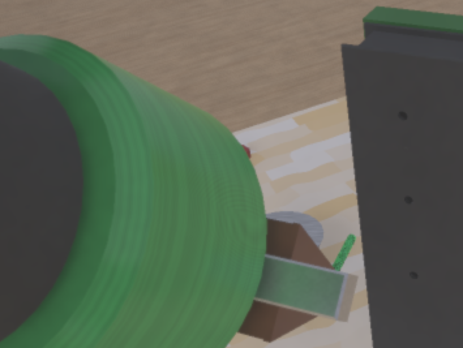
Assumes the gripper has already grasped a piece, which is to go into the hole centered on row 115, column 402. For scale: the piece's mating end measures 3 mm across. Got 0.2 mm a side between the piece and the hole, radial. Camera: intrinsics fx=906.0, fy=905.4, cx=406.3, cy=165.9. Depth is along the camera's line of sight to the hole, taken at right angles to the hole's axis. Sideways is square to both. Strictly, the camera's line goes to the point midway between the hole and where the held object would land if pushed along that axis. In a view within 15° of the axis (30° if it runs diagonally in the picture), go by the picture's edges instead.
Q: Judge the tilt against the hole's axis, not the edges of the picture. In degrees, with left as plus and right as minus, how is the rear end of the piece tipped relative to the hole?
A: -6.4°
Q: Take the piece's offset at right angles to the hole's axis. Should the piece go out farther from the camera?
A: No
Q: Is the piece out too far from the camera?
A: Yes
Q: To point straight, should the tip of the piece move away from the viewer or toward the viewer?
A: toward
